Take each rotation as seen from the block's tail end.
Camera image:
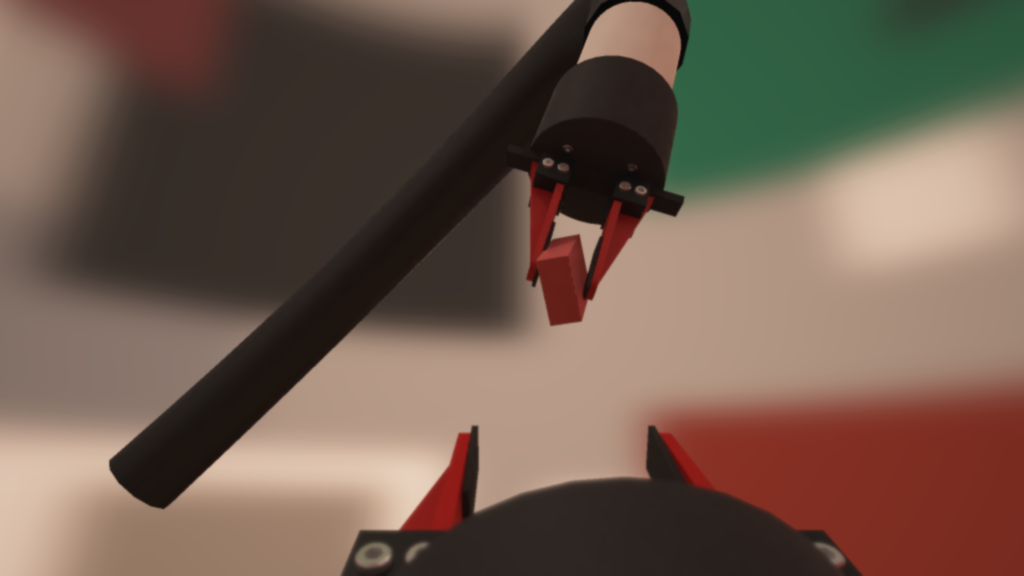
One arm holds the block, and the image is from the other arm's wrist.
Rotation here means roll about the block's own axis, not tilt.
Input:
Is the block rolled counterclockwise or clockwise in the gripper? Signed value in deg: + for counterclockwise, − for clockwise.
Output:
-28.9
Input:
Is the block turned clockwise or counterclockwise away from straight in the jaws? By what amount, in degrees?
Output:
Clockwise, 28.9°
